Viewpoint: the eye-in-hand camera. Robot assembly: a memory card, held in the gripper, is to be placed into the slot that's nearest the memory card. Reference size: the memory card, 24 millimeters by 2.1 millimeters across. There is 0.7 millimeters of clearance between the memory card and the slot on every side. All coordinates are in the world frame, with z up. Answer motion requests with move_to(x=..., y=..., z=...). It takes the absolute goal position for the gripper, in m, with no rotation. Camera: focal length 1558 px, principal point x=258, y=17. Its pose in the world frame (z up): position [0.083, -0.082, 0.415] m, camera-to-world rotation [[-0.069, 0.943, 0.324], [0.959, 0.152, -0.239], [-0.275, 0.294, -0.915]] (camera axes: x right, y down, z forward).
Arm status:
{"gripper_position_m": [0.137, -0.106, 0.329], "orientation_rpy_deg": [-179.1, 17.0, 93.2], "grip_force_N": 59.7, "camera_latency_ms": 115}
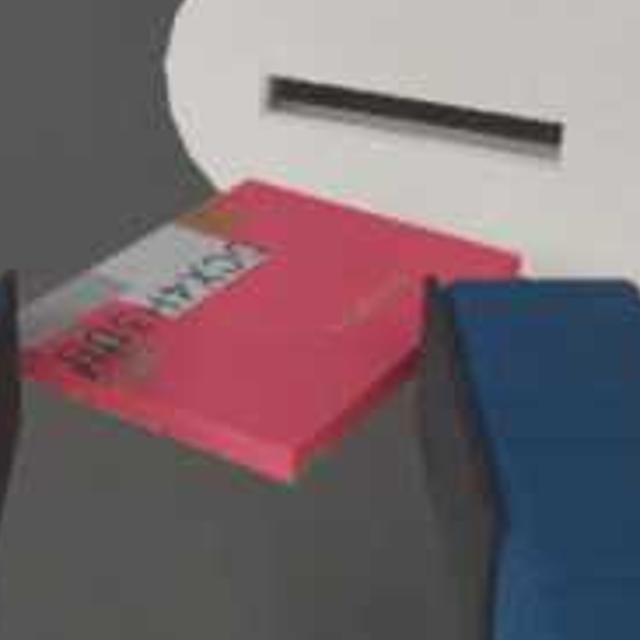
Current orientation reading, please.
[-179.1, 17.0, 93.2]
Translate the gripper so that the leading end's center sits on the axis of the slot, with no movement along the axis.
move_to(x=0.133, y=-0.106, z=0.329)
